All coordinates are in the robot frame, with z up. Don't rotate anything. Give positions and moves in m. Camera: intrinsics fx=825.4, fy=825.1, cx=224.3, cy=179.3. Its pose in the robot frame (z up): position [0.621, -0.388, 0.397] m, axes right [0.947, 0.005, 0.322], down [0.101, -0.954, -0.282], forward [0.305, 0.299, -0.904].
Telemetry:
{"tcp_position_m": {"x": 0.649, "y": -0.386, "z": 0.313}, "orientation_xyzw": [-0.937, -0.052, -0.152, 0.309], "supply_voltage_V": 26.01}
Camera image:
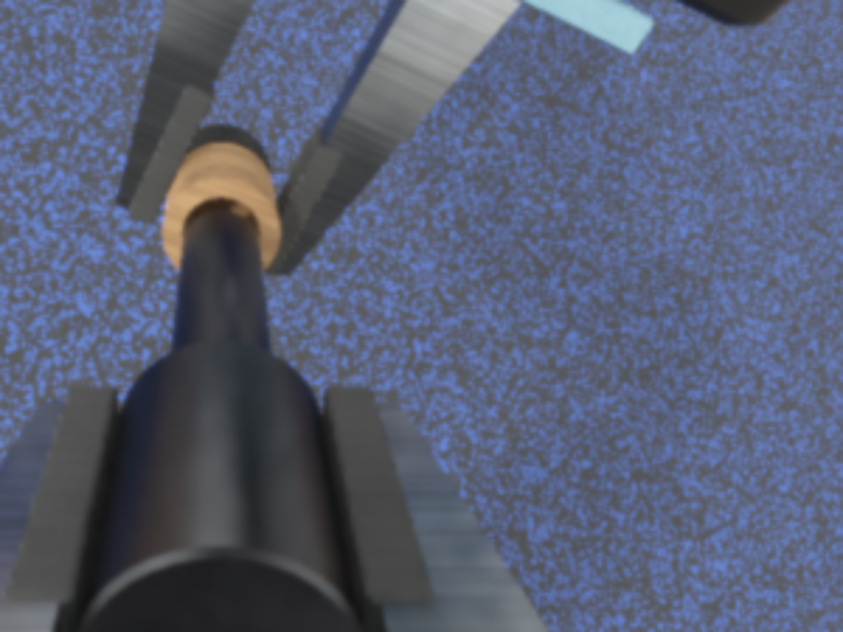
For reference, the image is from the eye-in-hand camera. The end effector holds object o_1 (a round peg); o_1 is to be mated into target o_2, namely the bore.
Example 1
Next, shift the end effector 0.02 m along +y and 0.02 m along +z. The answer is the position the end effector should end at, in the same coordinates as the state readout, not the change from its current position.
{"x": 0.649, "y": -0.366, "z": 0.333}

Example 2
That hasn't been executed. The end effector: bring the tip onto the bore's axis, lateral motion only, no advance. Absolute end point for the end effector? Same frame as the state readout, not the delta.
{"x": 0.649, "y": -0.386, "z": 0.313}
